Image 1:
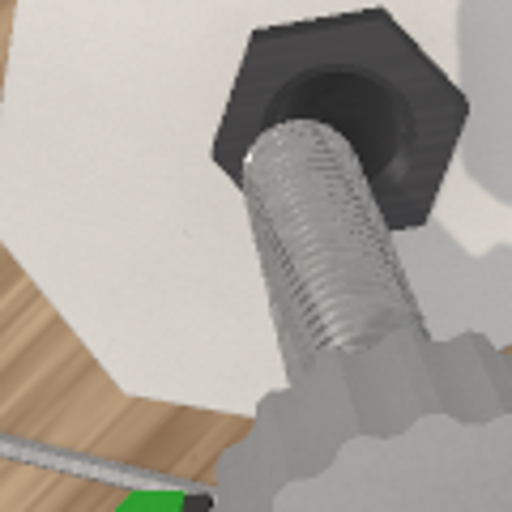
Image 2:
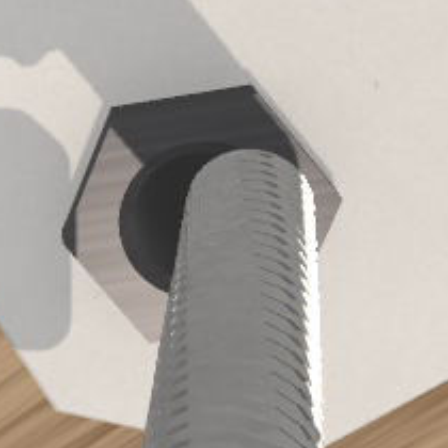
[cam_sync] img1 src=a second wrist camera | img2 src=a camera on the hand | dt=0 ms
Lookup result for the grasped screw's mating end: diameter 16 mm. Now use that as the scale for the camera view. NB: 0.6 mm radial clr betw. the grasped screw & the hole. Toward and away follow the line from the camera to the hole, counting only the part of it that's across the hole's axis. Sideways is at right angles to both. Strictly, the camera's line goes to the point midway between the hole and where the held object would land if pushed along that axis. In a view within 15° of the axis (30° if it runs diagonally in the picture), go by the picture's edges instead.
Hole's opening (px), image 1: (338, 135)
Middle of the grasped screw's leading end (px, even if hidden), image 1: (299, 173)
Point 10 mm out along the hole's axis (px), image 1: (336, 168)
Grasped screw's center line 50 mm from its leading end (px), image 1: (353, 340)
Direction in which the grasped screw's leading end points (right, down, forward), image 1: [-0.16, -0.20, 0.97]
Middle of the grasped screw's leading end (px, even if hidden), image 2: (249, 205)
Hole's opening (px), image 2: (201, 221)
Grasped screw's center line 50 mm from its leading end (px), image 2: (234, 414)
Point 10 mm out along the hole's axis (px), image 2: (212, 248)
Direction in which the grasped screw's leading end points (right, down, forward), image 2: [0.19, -0.34, 0.92]
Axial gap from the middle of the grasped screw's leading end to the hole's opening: 4.1 mm
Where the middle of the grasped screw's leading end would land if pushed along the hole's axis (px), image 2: (244, 195)
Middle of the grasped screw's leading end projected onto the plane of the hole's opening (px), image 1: (300, 159)
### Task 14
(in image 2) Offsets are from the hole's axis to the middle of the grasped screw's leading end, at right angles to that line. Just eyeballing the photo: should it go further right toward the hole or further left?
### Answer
It should go further left.
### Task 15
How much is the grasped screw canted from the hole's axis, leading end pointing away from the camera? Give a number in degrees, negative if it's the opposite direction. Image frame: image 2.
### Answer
0
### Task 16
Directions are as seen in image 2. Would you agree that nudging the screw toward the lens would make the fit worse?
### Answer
Yes
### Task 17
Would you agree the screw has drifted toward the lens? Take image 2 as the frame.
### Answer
Yes
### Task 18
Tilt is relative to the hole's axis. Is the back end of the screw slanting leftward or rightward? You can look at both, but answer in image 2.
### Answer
It slants leftward.
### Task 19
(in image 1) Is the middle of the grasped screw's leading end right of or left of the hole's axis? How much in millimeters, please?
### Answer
Left, 4.8 mm
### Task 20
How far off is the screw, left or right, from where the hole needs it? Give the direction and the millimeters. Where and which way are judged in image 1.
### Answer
4.8 mm left
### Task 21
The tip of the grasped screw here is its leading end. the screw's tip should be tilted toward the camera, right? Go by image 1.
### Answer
yes
